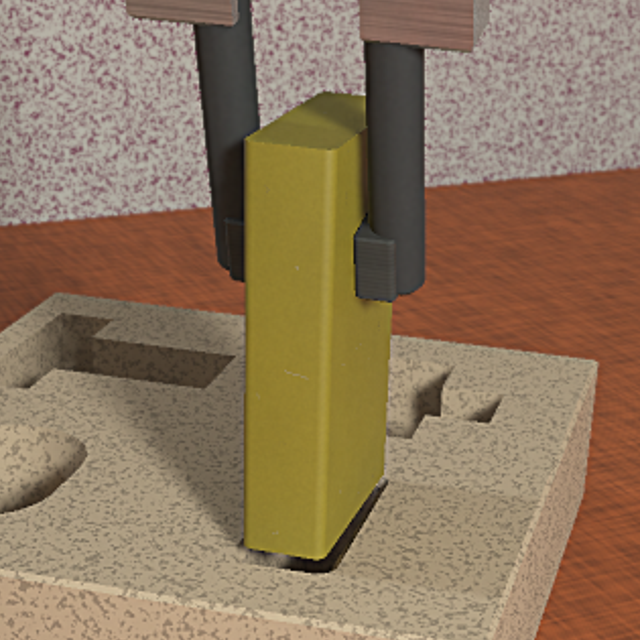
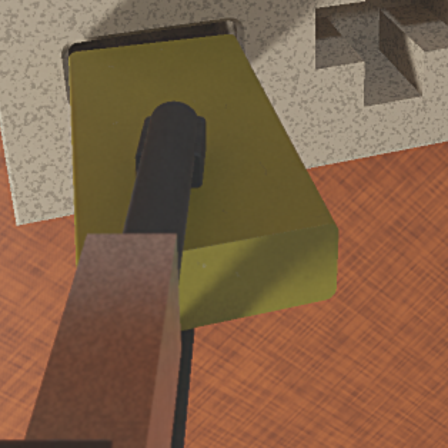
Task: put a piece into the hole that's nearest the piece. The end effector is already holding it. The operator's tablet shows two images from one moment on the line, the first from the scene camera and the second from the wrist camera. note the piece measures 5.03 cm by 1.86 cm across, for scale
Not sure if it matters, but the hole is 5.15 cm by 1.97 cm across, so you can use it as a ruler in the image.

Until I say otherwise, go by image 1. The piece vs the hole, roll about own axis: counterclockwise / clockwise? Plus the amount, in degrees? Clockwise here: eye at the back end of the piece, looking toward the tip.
2 degrees clockwise

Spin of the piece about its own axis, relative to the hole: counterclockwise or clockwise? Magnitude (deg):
2 degrees clockwise

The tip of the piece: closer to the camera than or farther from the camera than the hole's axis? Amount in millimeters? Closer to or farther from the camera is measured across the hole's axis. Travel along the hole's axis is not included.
1.0 mm closer

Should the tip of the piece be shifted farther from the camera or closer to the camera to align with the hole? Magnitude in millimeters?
1.0 mm farther

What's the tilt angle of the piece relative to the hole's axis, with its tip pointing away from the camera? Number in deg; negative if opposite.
0
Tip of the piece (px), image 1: x=317, y=507
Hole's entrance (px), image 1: x=314, y=515
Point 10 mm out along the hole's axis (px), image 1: x=315, y=475
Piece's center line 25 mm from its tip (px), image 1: x=320, y=404
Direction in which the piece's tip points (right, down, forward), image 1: [-0.05, 0.87, 0.49]
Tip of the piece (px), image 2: x=155, y=70
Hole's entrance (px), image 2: x=157, y=63
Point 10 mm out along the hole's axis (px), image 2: x=161, y=79
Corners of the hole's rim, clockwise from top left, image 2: x=67, y=46, x=237, y=22, x=240, y=78, x=74, y=105
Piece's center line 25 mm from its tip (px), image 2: x=167, y=114
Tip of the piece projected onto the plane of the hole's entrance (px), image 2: x=154, y=66
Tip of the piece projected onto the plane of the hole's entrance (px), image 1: x=317, y=517

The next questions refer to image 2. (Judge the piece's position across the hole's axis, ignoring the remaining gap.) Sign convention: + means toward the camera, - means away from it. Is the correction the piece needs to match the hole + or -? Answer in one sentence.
The correction is +.

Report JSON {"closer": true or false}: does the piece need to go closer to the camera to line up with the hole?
{"closer": true}
